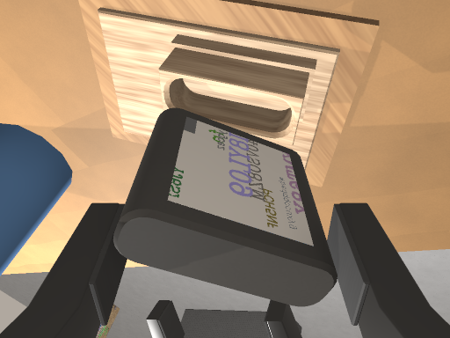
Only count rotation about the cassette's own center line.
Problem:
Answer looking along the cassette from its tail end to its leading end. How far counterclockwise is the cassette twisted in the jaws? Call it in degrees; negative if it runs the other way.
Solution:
-23
